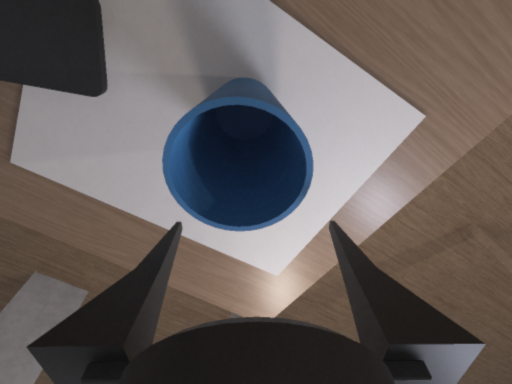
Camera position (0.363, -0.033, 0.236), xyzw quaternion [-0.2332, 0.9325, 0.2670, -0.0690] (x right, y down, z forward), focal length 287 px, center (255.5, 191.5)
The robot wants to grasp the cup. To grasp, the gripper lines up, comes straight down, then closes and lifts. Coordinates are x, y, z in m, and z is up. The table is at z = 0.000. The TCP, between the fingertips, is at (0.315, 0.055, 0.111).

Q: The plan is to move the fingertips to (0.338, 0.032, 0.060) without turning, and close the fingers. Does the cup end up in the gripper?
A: Yes

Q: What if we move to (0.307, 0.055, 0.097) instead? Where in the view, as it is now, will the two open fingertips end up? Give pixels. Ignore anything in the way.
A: (200, 215) and (335, 214)

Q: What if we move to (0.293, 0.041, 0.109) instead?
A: (229, 220) and (375, 219)

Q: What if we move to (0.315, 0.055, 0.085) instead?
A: (190, 198) and (320, 198)

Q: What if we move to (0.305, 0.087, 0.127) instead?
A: (172, 287) and (317, 286)

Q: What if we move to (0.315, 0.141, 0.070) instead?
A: (155, 266) and (256, 265)

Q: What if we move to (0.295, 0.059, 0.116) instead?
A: (212, 248) and (357, 247)

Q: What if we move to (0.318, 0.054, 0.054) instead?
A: (196, 173) and (310, 172)
